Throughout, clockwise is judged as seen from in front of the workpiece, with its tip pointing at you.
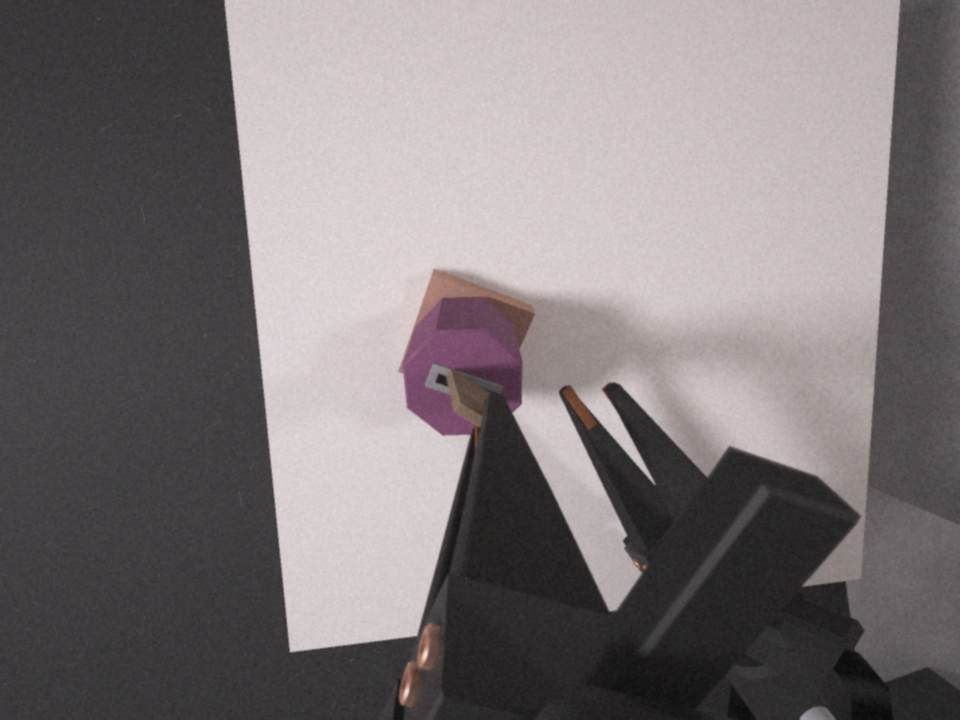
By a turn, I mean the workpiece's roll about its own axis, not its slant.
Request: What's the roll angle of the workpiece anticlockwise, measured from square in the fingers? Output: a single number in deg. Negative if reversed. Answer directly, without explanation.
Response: 14

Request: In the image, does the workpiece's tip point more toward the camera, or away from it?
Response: away
